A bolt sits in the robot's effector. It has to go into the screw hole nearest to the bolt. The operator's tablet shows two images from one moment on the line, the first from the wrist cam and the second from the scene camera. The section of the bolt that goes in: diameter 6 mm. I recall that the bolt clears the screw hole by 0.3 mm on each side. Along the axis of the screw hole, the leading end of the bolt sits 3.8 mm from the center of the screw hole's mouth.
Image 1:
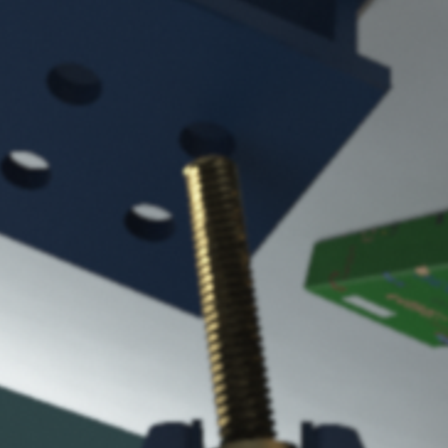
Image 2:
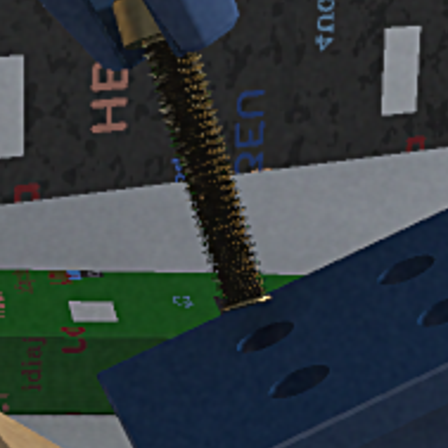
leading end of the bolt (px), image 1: x=210, y=166
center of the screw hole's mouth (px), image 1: x=207, y=142
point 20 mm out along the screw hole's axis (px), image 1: x=186, y=285
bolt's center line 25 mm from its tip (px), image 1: x=243, y=400
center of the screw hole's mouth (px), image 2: x=265, y=336
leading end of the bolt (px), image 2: x=246, y=306
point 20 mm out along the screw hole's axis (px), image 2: x=188, y=171
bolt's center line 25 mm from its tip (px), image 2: x=179, y=80
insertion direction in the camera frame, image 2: [0.33, 0.83, 0.45]
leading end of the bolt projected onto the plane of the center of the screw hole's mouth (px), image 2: x=260, y=336
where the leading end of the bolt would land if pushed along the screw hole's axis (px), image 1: x=214, y=142

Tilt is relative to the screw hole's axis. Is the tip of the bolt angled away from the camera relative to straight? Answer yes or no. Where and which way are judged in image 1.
no

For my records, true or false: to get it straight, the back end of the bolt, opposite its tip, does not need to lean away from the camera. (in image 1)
True

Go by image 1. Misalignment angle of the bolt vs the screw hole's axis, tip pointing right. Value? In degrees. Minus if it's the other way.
-14

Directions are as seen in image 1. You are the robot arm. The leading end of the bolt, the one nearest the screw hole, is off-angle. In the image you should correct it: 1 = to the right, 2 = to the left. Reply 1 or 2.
1

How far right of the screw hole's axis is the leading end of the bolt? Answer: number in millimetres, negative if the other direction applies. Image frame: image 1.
+0.8

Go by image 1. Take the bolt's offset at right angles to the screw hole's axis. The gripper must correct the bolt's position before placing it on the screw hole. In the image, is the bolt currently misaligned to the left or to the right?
To the right

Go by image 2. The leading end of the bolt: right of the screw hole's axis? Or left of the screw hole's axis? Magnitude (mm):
left, 0.5 mm
